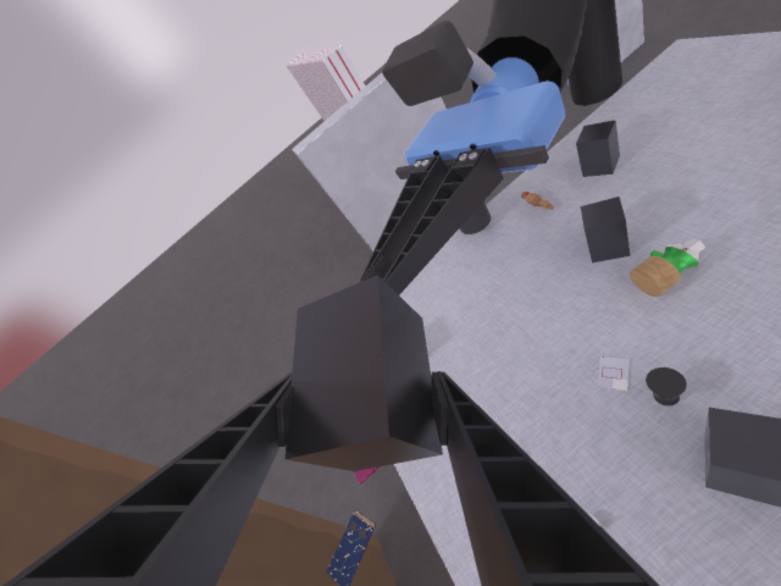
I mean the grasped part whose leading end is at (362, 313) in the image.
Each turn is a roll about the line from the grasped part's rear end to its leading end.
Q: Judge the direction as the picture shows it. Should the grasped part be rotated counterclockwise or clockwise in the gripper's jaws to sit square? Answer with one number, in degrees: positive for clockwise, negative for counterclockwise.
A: +30
